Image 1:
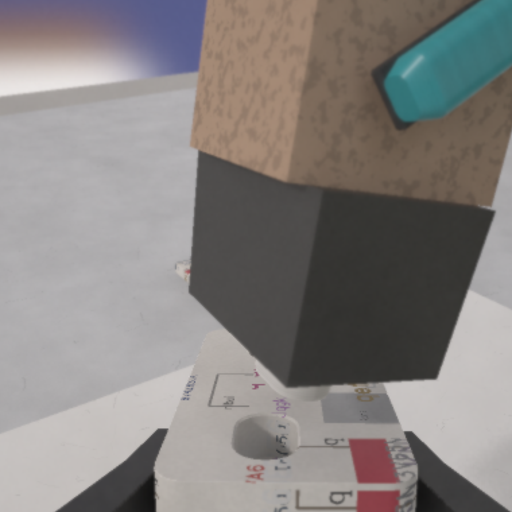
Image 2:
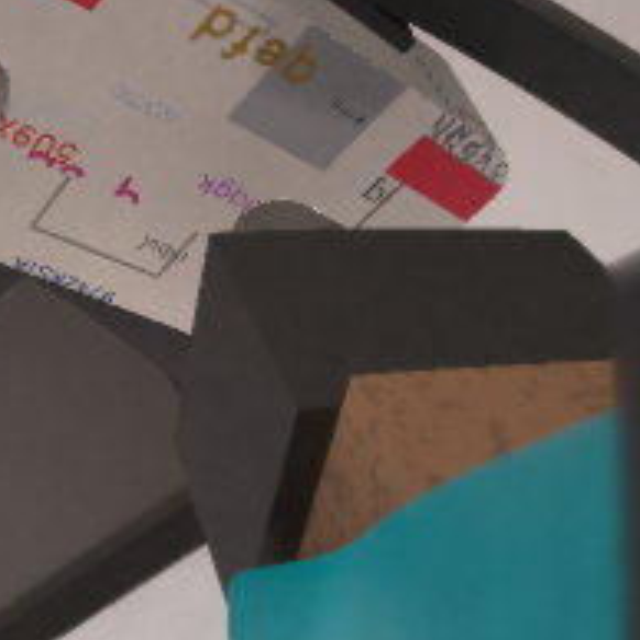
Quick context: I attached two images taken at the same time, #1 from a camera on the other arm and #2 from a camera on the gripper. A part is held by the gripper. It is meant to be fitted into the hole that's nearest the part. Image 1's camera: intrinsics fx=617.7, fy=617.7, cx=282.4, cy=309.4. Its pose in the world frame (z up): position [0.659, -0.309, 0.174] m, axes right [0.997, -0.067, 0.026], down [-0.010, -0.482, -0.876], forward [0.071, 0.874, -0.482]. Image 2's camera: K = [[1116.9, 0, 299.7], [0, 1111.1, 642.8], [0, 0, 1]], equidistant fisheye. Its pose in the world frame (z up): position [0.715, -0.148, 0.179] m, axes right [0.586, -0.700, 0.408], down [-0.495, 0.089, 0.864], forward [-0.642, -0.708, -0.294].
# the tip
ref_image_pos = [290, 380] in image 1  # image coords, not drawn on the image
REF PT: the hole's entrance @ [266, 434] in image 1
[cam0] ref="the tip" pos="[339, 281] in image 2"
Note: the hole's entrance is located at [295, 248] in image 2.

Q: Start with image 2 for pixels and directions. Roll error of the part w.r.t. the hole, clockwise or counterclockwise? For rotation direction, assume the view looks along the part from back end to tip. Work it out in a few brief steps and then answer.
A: Across its tip, its midline runs from [274, 284] to [400, 279]
Matched to the hole, that would run from [288, 257] to [386, 303]
So it's rolled about 27° counterclockwise
Answer: counterclockwise
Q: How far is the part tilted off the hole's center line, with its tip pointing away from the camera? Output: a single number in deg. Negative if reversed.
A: 3
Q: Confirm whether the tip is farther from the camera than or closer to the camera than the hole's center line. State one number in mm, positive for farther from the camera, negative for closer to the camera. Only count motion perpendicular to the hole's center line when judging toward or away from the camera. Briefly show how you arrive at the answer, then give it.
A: Image 2: tip at [339, 281], hole at [295, 248]
Image 1: tip at [290, 380], hole at [266, 434]
Let g be the gap along the axis, d the offset away from image 2's camera, and s the offset to the right in image 2
s ≈ 3.1 mm
In image 2 it looks 4.6 mm out along the axis: 0.69 g + 0.73 d - 0.01 s = 4.6
In image 1 it looks 8.2 mm out along the axis: 0.89 g - 0.37 d - 0.26 s = 8.2
Solving: g = 9.2 mm, d = -2.3 mm
Answer: -2.3
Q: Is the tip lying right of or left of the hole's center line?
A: right
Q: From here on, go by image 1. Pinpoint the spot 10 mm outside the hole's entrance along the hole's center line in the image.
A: [266, 375]
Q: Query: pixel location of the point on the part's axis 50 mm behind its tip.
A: [355, 37]
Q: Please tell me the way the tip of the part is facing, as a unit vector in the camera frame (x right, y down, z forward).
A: [-0.17, 0.94, 0.29]
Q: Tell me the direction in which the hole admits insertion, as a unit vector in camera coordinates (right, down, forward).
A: [-0.01, 0.96, 0.26]
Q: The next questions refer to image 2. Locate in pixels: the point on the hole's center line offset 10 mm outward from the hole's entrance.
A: [317, 311]
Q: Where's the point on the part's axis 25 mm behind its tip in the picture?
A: [448, 448]
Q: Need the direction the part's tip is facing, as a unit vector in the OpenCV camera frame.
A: [-0.36, -0.78, 0.52]
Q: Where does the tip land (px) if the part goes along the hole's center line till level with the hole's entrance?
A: [317, 224]
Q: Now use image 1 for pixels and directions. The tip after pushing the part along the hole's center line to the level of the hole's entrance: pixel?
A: [290, 434]
